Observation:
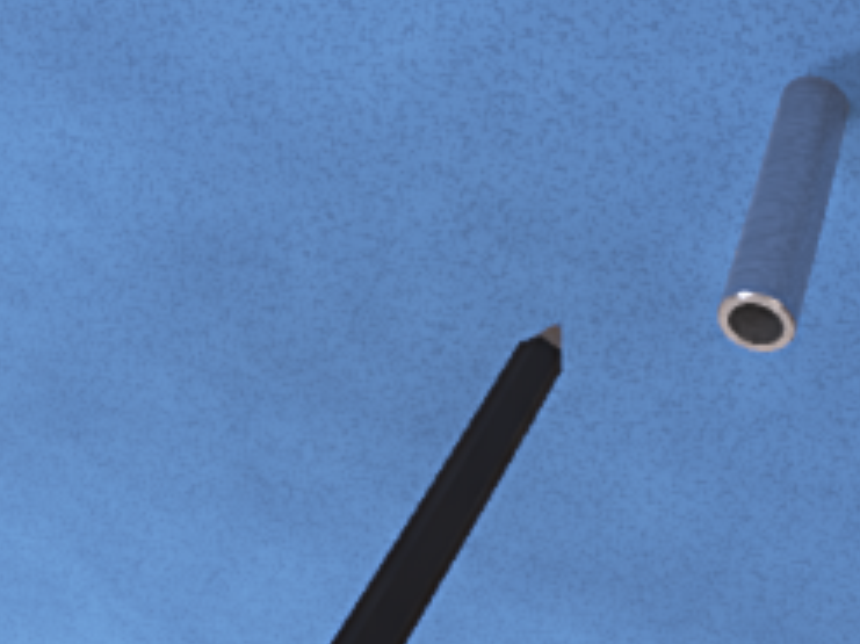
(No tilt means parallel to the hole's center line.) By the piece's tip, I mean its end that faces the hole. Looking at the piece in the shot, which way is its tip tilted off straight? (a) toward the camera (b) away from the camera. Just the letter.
b
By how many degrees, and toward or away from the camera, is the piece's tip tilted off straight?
14 degrees, away from the camera.
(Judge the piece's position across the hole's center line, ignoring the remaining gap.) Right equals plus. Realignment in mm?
26.6 mm
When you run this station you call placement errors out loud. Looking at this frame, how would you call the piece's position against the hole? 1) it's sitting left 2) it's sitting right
1
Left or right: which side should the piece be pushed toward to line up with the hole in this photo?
right
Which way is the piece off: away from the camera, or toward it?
away
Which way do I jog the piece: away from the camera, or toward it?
toward
